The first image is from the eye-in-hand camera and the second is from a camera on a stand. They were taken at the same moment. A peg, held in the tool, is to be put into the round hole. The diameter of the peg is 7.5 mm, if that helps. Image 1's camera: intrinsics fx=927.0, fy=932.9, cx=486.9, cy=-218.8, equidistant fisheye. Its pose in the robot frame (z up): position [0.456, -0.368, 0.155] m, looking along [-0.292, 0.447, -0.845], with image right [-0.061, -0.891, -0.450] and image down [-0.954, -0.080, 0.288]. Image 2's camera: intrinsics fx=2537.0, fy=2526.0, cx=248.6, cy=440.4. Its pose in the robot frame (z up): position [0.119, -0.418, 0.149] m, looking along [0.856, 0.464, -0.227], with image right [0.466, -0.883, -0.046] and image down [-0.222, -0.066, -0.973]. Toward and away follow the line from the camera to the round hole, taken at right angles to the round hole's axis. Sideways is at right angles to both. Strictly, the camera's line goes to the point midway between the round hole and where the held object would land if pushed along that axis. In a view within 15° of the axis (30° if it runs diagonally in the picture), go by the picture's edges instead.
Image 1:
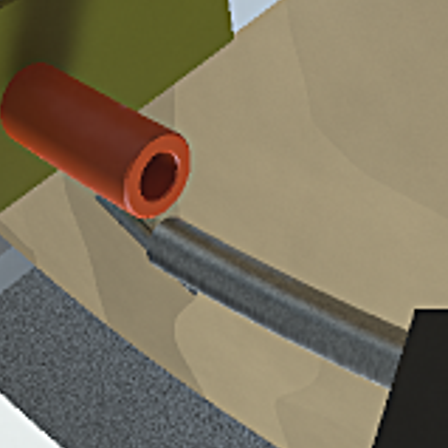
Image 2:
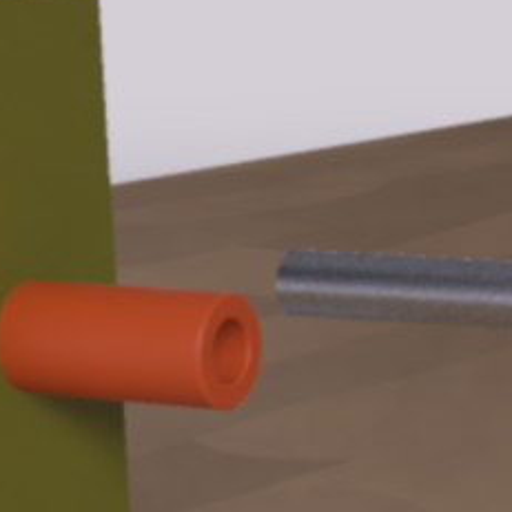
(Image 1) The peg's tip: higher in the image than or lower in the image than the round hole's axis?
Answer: lower
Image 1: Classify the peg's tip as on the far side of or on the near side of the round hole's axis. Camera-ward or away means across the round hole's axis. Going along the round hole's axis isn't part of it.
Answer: near side
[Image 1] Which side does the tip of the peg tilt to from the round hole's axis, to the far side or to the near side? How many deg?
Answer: 0.0°
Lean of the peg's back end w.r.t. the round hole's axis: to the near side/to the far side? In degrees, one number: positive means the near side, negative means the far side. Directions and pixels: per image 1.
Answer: 0.0
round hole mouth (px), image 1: [160, 176]
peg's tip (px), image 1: [166, 241]
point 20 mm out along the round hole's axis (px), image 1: [270, 233]
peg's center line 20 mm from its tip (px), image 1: [287, 307]
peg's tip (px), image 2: [292, 282]
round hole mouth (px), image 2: [231, 351]
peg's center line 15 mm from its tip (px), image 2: [409, 289]
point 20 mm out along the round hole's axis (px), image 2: [381, 363]
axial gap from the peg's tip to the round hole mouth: 9.1 mm
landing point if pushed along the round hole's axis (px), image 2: [225, 278]
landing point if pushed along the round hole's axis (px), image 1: [119, 213]
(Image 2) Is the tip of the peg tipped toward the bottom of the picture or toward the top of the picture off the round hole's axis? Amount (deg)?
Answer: 0.0°
